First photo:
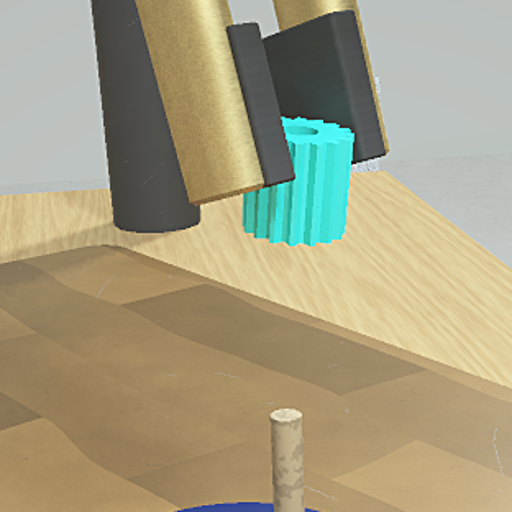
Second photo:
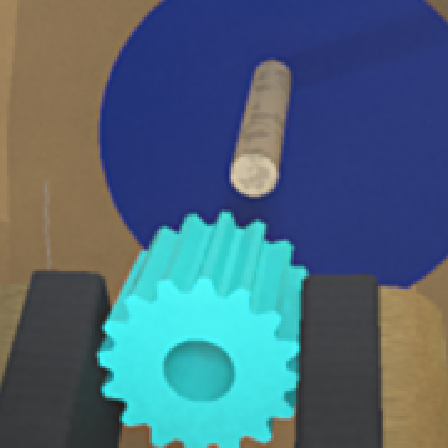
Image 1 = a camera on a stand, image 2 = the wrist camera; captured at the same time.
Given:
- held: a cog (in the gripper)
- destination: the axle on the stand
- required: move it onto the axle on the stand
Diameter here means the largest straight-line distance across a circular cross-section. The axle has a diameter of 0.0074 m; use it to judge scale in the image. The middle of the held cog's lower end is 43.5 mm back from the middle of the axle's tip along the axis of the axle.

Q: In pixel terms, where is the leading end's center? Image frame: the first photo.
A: [293, 229]
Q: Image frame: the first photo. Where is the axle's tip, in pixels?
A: [285, 414]
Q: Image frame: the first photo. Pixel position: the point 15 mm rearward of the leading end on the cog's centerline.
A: [298, 158]
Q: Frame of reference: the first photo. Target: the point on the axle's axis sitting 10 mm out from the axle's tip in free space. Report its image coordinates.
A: [284, 374]
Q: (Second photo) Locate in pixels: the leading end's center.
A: [220, 294]
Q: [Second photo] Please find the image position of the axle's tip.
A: [254, 175]
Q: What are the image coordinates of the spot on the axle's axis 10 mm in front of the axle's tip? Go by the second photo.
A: [248, 202]
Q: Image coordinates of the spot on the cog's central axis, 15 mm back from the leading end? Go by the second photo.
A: [205, 348]
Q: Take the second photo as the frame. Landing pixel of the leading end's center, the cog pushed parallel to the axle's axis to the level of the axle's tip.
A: [249, 155]
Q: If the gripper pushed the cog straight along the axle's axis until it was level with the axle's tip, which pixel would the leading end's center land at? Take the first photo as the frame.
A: [298, 417]
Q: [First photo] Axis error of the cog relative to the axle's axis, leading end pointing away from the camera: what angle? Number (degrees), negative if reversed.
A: 4
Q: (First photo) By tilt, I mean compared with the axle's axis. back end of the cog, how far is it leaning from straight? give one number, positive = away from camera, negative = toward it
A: -4°
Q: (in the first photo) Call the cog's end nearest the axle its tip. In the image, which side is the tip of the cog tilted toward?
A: Left
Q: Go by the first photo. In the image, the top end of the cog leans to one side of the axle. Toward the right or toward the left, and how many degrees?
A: Toward the right, 5°
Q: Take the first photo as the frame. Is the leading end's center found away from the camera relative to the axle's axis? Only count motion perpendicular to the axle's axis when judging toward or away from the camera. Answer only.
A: no
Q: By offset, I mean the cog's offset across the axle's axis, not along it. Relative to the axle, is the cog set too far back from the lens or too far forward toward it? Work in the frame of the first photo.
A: Too far forward toward the lens, 2 mm.
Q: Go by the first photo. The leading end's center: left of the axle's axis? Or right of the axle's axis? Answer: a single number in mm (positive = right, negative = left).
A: 3
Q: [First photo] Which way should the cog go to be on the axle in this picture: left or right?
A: left
